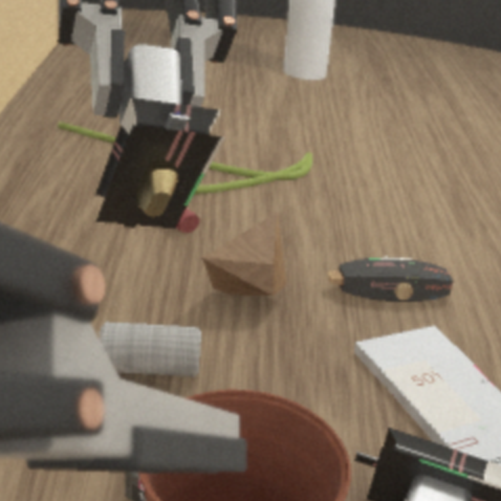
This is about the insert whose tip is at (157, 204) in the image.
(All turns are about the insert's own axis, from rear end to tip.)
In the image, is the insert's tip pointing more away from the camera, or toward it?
Toward
